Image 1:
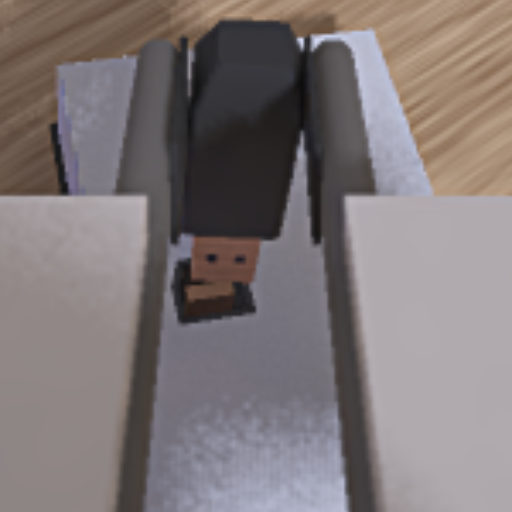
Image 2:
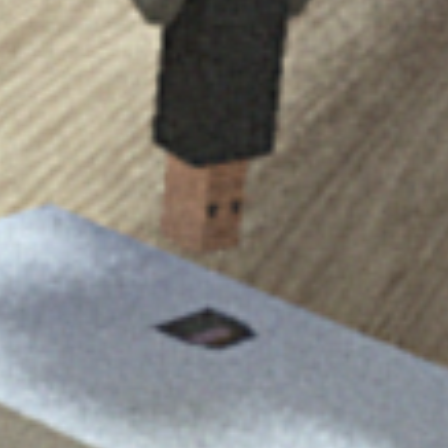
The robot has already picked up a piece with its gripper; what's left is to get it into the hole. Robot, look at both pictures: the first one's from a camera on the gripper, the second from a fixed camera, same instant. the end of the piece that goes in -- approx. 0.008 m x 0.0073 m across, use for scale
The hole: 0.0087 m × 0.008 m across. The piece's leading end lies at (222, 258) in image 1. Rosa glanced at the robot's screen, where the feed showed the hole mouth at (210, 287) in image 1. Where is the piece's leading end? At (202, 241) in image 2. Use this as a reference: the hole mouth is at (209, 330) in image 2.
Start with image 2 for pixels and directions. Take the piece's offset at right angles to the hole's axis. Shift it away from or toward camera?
Toward
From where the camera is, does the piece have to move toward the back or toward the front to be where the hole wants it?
front
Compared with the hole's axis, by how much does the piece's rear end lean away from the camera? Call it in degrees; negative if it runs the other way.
0.0
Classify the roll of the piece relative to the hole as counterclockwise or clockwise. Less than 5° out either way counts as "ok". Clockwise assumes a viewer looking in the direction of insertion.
clockwise
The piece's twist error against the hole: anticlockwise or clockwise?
The twist error is clockwise.
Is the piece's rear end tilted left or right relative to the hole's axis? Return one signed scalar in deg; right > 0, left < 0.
0.0
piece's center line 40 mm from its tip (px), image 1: (252, 57)
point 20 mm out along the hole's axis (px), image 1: (222, 204)
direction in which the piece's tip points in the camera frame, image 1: [-0.09, 0.62, 0.78]
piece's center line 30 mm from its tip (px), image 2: (226, 8)
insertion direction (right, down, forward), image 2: [-0.03, 0.88, 0.47]
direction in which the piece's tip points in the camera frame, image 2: [-0.03, 0.88, 0.47]
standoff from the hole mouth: 11 mm
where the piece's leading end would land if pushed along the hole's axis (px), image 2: (194, 324)
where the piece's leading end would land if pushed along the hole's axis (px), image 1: (215, 302)
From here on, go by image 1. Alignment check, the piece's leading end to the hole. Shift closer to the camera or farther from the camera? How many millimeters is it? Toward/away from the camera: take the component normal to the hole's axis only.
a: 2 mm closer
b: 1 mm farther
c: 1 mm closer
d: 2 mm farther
d
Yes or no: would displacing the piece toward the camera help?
No
